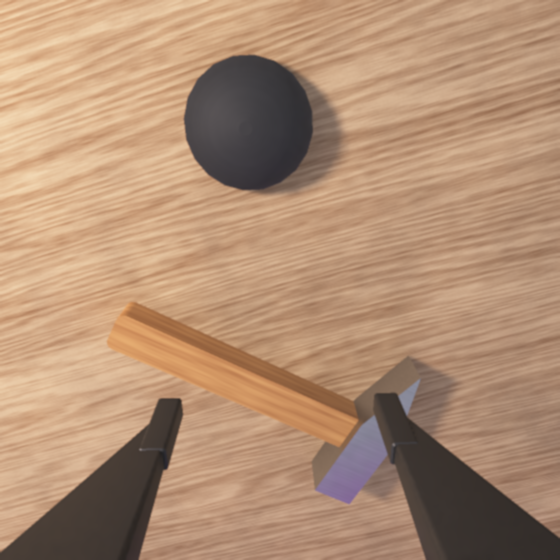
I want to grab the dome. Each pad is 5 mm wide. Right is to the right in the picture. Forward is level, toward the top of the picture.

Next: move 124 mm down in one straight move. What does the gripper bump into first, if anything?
Nothing

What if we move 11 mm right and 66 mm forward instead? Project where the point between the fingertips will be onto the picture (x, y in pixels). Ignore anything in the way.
[319, 199]

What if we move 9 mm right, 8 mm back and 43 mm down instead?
[298, 356]
